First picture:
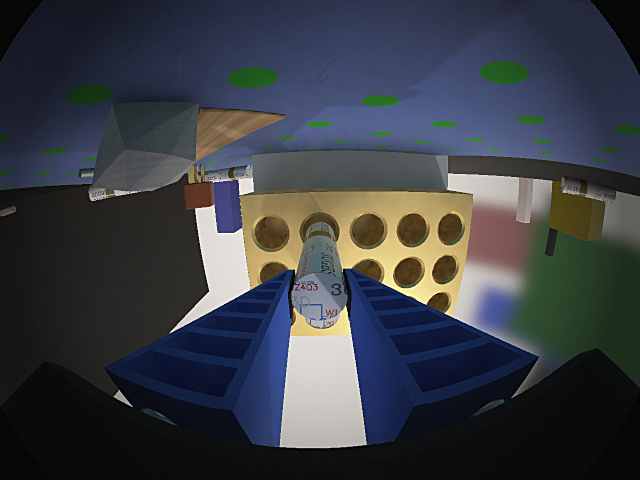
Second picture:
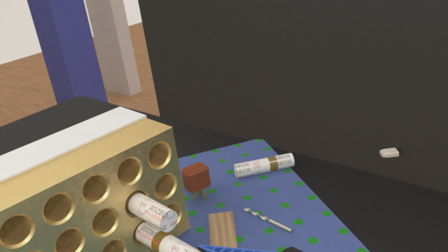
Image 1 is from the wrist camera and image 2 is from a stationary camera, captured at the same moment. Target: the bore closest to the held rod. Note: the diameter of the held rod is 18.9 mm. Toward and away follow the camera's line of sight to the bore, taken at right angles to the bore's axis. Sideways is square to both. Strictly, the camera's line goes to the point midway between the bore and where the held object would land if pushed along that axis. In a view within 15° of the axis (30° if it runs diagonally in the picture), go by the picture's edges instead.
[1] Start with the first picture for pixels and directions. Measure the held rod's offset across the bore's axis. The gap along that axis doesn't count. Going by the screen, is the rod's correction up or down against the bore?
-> The correction is up on the screen.
